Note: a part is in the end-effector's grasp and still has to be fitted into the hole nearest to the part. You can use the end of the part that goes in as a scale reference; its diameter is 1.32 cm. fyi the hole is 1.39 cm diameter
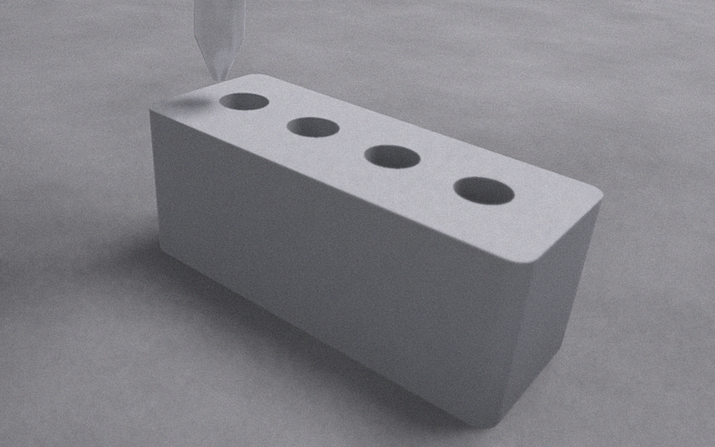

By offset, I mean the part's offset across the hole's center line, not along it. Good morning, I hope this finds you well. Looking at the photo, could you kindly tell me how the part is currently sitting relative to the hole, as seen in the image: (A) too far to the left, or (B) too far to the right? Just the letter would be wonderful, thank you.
A

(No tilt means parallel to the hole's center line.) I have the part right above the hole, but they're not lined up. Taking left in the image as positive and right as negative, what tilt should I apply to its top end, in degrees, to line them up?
2°

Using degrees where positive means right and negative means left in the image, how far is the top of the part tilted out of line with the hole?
2°

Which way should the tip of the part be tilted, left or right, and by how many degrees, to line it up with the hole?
Right, 2 degrees
